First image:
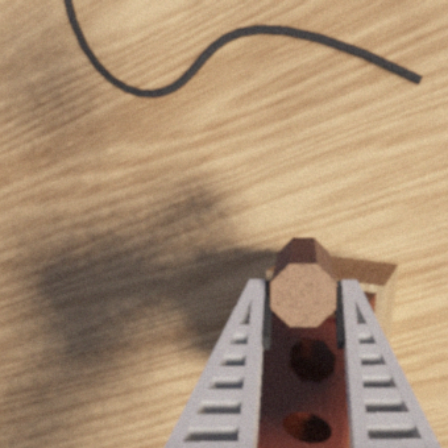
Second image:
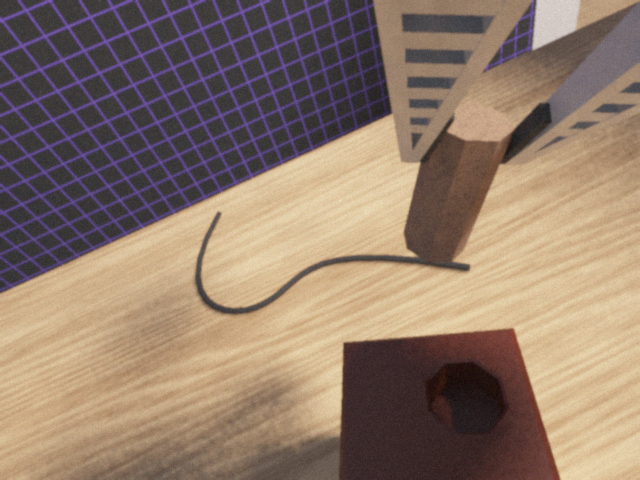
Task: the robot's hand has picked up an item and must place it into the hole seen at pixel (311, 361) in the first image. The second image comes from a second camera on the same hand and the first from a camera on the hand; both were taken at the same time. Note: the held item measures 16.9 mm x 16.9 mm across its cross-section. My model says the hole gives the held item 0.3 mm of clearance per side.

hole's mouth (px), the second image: [464, 394]
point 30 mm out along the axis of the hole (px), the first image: [285, 396]
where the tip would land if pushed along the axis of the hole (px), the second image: [436, 268]

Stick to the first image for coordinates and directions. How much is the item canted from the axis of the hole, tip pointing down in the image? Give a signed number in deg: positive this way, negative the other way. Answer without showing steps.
-1
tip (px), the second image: [433, 240]
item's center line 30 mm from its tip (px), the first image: [303, 286]

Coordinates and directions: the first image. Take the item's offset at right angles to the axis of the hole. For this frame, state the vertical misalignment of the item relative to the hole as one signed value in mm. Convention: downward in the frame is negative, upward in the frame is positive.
+40.6 mm

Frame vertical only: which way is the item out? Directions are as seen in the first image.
Toward the top
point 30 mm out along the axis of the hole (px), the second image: [460, 332]
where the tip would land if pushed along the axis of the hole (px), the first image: [314, 255]

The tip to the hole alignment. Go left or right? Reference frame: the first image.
left

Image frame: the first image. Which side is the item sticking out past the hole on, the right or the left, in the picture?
right
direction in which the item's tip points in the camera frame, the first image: [-0.05, -0.31, 0.95]
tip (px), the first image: [303, 262]
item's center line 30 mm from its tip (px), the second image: [460, 155]

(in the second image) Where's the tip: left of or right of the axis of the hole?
left

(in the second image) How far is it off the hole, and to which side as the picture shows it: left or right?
4.2 mm to the left
